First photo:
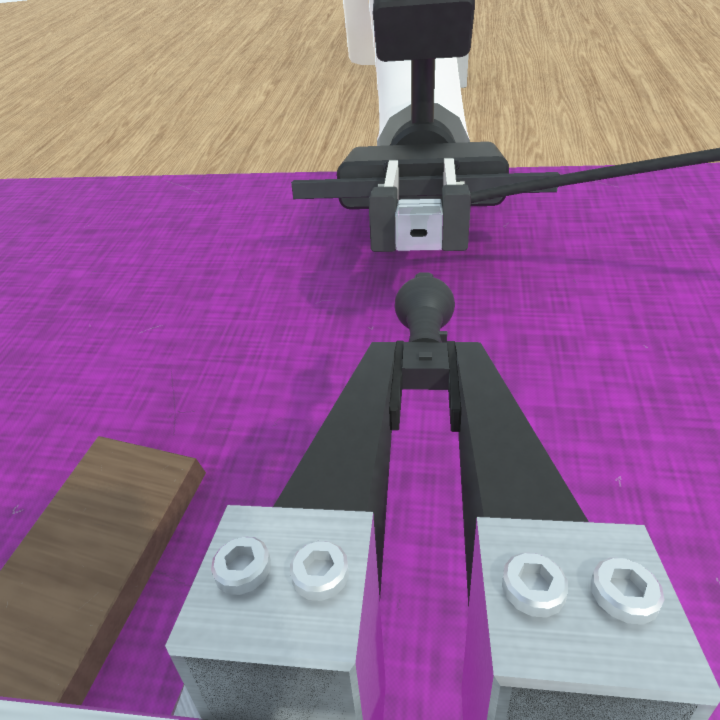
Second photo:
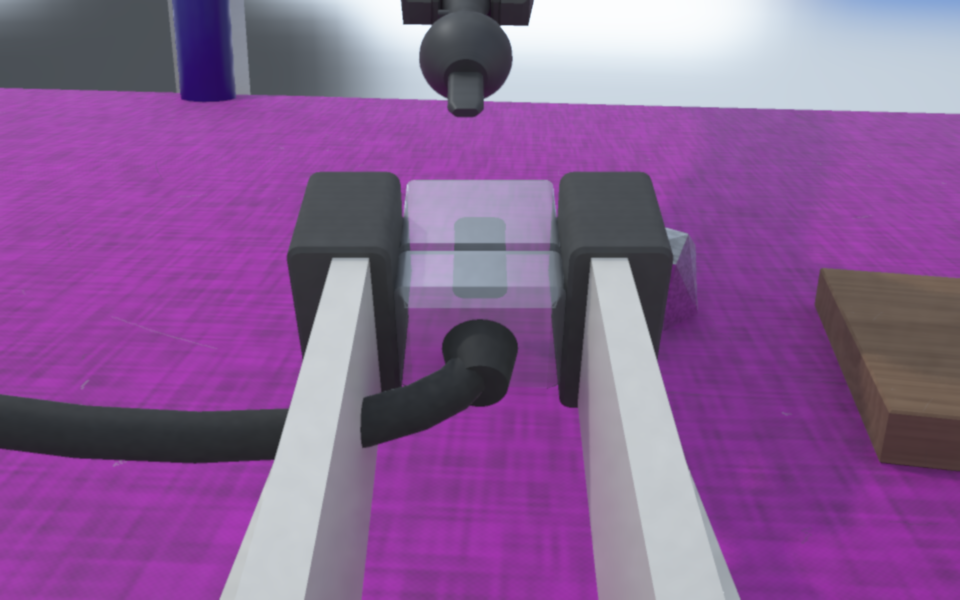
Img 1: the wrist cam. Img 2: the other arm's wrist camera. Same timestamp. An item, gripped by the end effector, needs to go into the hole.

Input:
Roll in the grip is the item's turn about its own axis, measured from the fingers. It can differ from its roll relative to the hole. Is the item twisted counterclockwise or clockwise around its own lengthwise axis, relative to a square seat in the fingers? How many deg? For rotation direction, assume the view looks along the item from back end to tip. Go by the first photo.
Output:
clockwise, 1°

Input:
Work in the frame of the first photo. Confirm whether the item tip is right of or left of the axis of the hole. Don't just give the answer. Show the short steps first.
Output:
Tip at (424, 274), hole at (418, 232)
Gap along the axis ≈ 37.2 mm
Pushed straight in, it lands at (424, 238)
Its miss has a component of 6.2 px right
Scale that way ≈ 2.59 px/mm
Offset = 6.2 / 2.59 = 2.4 mm
Answer: right

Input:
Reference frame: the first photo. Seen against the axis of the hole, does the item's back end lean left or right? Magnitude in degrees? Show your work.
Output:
Tip at (424, 274)
50 mm back along its center line: (425, 354)
If it were straight, that would be at (423, 354)
The difference has a component of 2.1 px right
At about 4.21 px/mm, that's 2.1 / 4.21 = 0.5 mm
Its back end leans asin(0.5 / 50) = 1° that way, so its tip points left
Answer: right, 1°

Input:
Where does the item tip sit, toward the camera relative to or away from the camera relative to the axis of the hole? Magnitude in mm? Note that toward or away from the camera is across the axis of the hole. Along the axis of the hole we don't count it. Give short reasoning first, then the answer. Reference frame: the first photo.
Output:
The first photo: tip at (424, 274), hole at (418, 232)
The second photo: tip at (465, 112), hole at (480, 227)
Let g be the gap along the axis, d the offset away from the first photo's camera, and s the offset to the right in the first photo
s ≈ 2.4 mm
In the first photo it looks 13.1 mm out along the axis: 0.3 g + 0.95 d - 0.02 s = 13.1
In the second photo it looks 18.6 mm out along the axis: 0.55 g - 0.83 d - 0.01 s = 18.6
Solving: g = 37.1 mm, d = 2.1 mm
Answer: away, 2.1 mm
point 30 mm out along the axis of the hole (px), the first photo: (417, 260)
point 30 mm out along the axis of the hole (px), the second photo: (480, 120)
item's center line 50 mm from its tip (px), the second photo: (466, 3)
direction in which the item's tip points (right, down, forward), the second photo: [0.01, 0.61, -0.79]
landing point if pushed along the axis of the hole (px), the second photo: (462, 241)

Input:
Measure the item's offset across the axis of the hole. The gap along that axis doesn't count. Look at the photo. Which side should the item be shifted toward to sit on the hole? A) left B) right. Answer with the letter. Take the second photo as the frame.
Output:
B
